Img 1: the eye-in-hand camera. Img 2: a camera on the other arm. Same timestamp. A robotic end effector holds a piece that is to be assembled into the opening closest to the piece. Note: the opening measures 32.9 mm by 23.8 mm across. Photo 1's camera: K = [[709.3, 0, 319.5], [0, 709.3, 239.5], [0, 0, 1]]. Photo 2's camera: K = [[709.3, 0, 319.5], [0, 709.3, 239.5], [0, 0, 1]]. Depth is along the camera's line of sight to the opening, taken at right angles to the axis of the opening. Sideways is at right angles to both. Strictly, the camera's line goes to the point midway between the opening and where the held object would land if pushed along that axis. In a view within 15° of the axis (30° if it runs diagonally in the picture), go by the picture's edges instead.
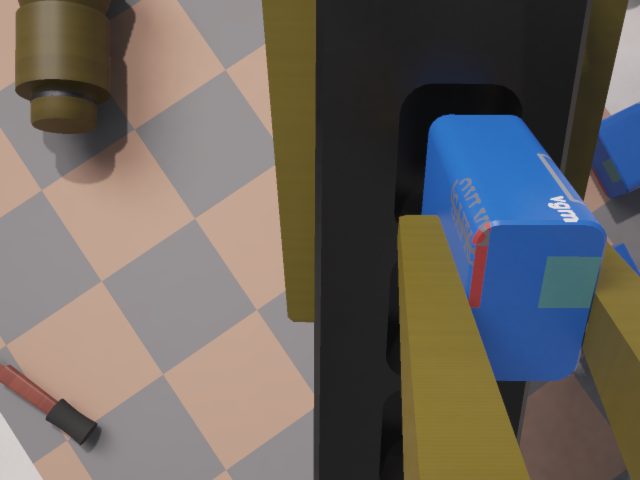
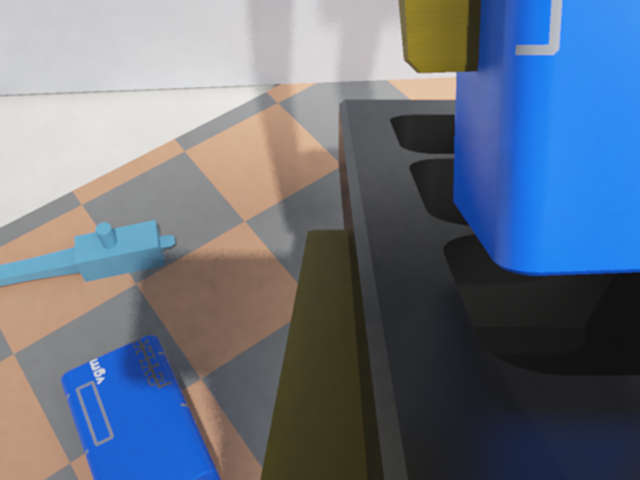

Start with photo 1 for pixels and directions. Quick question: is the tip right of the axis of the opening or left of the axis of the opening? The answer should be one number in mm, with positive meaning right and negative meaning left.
+1.3
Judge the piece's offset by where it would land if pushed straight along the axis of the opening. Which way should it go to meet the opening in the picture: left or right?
Left
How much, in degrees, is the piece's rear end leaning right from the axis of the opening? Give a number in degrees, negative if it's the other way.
0
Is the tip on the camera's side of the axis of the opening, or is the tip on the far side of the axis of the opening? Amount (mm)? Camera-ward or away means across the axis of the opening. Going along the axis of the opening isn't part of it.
1.6 mm to the far side
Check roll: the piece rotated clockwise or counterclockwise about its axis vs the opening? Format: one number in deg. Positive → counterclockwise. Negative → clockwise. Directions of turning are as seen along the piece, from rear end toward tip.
0
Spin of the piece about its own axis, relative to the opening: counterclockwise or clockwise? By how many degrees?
0°
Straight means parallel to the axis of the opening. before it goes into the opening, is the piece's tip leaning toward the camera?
yes
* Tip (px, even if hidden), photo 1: (470, 181)
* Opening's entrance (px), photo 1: (456, 165)
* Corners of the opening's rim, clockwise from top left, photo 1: (401, 82), (526, 84), (505, 241), (392, 238)
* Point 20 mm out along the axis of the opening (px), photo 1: (472, 203)
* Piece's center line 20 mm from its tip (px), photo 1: (493, 231)
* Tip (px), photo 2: (556, 228)
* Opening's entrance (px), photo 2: (568, 290)
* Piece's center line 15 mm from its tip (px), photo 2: (566, 83)
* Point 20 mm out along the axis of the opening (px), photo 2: (596, 105)
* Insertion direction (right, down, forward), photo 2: [0.00, 0.93, 0.38]
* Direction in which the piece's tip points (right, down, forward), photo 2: [0.04, 0.95, 0.32]
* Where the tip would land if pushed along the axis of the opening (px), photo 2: (548, 287)
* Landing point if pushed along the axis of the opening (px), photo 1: (465, 169)
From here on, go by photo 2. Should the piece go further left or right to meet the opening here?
right
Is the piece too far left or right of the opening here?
left
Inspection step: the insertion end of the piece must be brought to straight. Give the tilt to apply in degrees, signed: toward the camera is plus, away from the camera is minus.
-3°
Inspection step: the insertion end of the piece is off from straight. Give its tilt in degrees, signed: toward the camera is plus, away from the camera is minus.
3°
